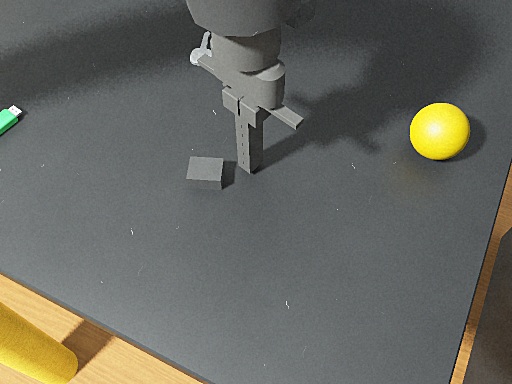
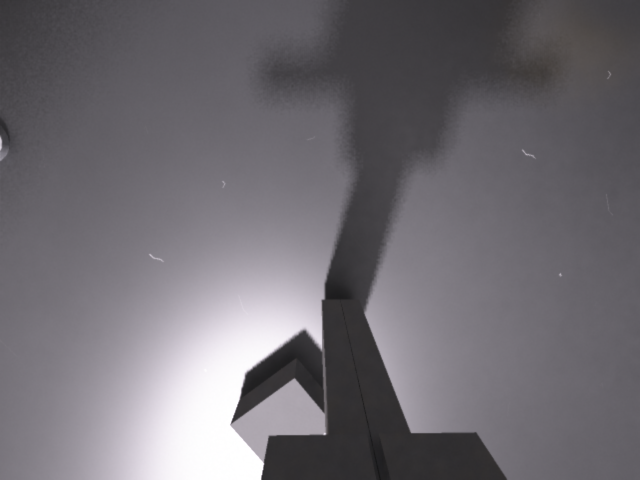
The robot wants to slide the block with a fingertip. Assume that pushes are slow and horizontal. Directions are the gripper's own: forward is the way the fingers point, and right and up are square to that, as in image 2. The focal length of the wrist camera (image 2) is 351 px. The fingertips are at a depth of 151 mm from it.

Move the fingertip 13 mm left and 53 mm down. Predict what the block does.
It slides, and turns clockwise by about 35° (seen from above).

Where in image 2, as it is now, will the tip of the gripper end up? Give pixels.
[311, 434]

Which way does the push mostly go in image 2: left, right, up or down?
down

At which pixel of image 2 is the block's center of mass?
[284, 412]
